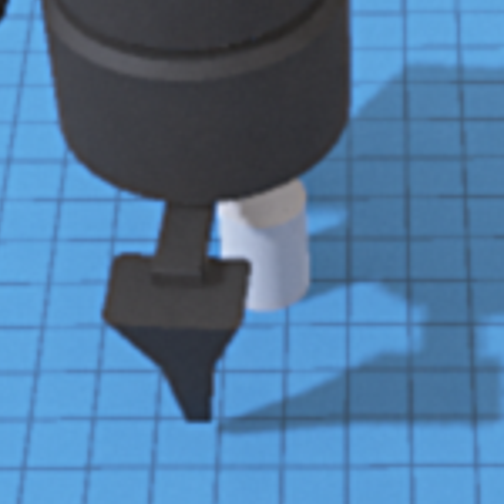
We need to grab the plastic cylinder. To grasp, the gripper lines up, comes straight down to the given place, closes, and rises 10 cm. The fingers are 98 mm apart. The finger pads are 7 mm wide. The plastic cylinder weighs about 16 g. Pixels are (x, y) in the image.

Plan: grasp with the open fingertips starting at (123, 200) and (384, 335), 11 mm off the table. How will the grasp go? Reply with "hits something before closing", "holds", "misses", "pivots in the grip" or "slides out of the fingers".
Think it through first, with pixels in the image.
Way in: clear.
The fingers overlap it by 24 mm from their tips.
Width at the pads: 24 mm
Once gripped, the pads press on it about 5° from head-on.
Weight: about 16 g
Center of mass: (264, 239), 6 mm horizontally from the middle of where it's gripped
The pads can hold that.
Answer: holds
